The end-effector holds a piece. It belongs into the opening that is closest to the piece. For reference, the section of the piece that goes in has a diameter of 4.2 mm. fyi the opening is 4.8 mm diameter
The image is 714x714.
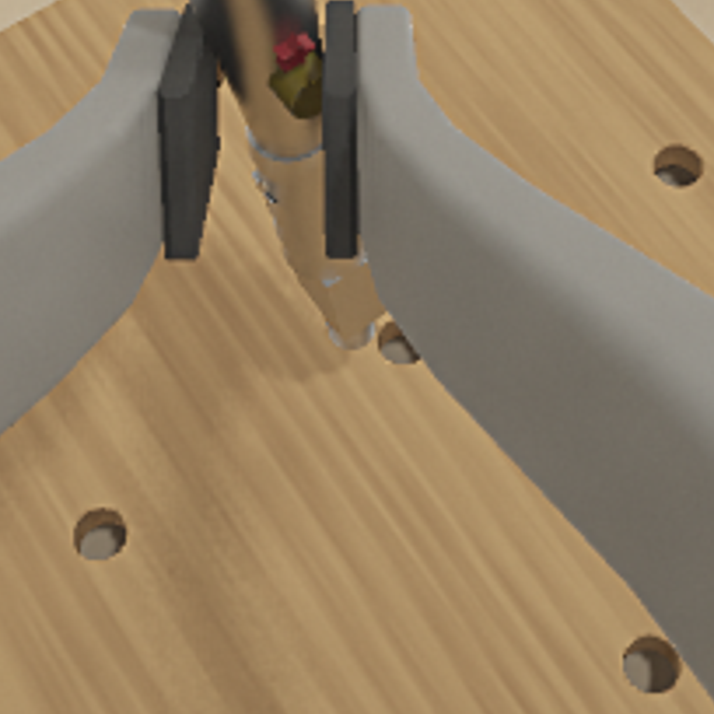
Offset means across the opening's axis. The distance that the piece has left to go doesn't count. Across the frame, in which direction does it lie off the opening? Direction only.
left
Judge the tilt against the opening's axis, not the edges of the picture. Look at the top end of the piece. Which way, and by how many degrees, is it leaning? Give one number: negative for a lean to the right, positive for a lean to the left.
+5°
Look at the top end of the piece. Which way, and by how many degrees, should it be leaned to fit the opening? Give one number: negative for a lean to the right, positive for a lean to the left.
-5°
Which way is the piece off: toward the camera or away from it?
Toward the camera, 2.3 mm.
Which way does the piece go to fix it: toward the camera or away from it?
Away from the camera, 2.3 mm.
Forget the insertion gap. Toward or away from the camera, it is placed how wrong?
Too much toward the camera
